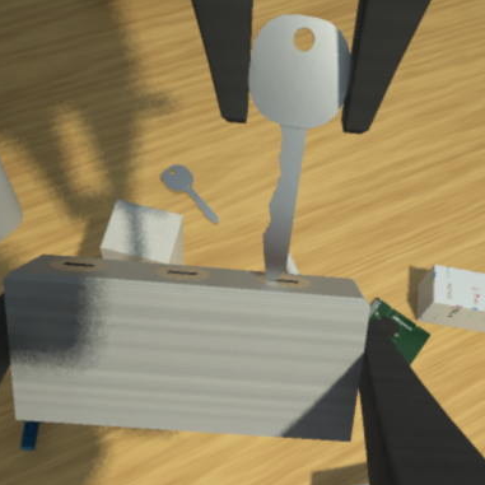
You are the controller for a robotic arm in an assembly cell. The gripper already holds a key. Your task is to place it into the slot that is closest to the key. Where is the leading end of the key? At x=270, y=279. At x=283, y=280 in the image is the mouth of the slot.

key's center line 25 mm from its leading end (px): x=287, y=161
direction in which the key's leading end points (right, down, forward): [-0.14, 0.90, 0.41]
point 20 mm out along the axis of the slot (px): x=291, y=187
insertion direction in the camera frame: [-0.08, 0.93, 0.37]
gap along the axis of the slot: 0.0003 m
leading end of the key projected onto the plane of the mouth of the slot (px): x=270, y=280
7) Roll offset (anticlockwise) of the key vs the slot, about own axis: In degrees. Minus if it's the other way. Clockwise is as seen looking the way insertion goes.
0
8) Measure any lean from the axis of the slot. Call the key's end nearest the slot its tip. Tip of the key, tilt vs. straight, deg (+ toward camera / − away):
-3°
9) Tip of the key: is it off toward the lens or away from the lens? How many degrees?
Away from the lens, 3°
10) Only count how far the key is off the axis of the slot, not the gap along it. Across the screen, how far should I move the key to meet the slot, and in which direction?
2.9 mm to the right
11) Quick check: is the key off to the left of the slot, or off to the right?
It's off to the left.
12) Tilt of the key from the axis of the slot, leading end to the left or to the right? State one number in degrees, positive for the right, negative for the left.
-3
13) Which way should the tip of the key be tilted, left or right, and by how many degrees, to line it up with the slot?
Right, 3 degrees
